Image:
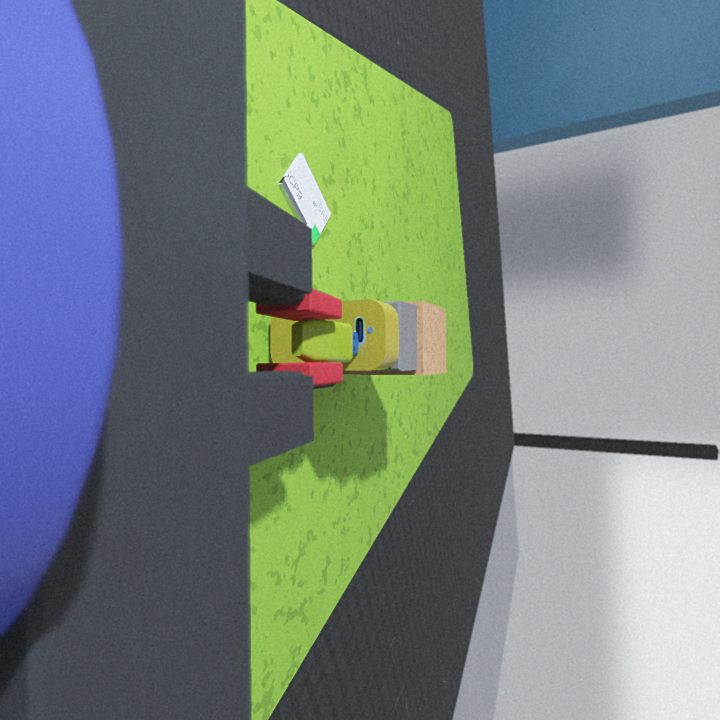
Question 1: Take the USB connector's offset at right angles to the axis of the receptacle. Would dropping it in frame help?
No
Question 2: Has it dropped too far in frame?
Yes
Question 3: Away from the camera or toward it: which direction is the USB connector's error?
Away from the camera.
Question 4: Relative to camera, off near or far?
Far
